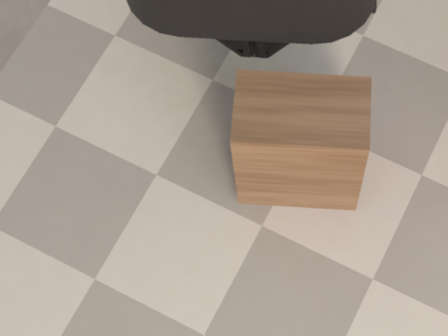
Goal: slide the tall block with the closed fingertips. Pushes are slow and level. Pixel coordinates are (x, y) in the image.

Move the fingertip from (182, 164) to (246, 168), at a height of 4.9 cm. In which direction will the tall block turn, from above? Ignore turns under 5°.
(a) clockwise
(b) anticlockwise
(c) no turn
b

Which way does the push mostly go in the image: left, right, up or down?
right
